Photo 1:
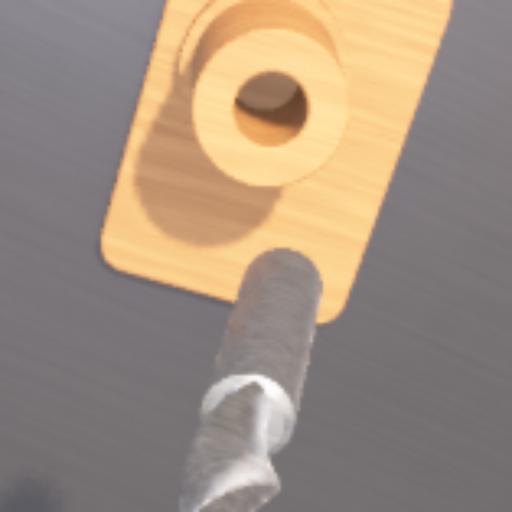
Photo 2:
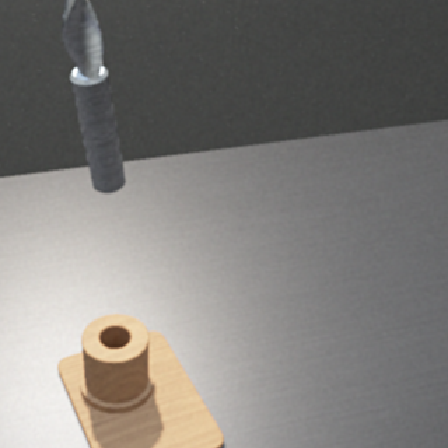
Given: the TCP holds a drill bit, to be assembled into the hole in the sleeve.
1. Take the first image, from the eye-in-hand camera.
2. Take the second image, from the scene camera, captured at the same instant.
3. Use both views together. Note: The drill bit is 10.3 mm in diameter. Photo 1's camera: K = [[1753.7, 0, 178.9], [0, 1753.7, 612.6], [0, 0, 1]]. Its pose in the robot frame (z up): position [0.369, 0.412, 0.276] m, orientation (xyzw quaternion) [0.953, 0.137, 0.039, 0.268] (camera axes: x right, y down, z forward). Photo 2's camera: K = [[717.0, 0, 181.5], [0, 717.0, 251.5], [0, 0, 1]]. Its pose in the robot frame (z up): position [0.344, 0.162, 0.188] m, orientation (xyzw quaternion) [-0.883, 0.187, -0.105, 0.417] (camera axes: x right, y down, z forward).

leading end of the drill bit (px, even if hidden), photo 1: (283, 283)
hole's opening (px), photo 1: (270, 110)
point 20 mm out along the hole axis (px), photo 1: (276, 147)
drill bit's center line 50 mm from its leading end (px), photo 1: (235, 464)
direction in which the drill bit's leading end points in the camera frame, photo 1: [0.15, -0.53, 0.83]
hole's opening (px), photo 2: (115, 336)
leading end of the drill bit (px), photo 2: (109, 185)
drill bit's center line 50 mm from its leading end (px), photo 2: (82, 37)
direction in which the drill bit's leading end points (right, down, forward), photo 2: [0.07, 0.70, 0.71]
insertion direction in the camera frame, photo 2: [-0.03, 0.78, 0.63]
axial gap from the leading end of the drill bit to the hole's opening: 70.0 mm
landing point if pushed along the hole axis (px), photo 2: (116, 342)
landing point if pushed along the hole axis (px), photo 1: (261, 126)
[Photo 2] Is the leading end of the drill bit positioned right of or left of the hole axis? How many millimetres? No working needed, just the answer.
right, 0.2 mm
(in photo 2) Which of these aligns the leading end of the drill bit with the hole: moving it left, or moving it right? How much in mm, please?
left, 0.2 mm
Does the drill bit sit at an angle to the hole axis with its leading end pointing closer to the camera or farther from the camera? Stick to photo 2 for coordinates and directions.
farther
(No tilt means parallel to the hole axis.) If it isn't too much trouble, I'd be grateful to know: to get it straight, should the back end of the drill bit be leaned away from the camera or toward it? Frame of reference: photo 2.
Away
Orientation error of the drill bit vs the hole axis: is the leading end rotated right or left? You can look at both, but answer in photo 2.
right
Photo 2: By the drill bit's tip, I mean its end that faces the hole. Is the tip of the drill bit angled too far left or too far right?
Too far right
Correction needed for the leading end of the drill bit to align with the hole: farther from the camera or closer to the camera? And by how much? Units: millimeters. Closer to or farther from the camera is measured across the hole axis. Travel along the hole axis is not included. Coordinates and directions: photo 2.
farther, 2.9 mm
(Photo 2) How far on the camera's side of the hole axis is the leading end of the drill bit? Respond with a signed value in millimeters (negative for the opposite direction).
+2.9
